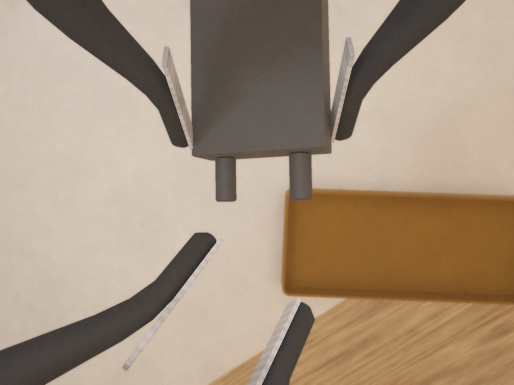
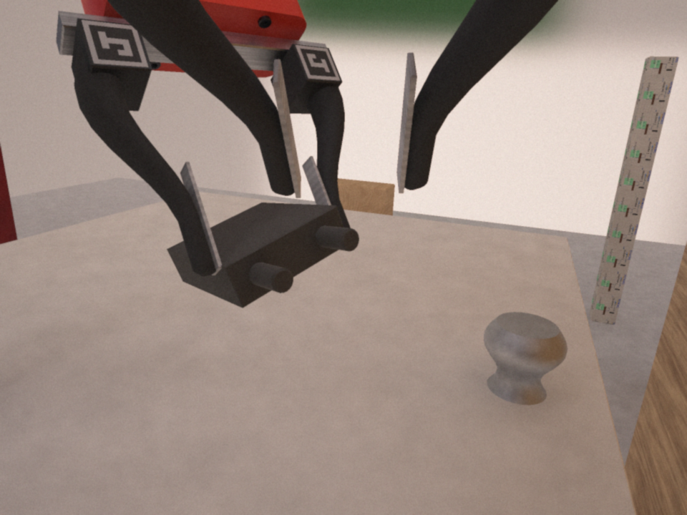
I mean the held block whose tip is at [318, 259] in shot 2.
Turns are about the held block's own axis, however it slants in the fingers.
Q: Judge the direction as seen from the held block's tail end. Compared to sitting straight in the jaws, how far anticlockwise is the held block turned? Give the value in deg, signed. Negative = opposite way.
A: -18
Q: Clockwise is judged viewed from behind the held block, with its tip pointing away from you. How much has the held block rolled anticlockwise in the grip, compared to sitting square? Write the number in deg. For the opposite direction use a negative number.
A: -18
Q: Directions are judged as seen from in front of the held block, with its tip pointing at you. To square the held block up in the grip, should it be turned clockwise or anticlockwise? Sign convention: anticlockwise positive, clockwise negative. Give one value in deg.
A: -18
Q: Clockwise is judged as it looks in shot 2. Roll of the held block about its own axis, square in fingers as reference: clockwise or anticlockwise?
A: anticlockwise
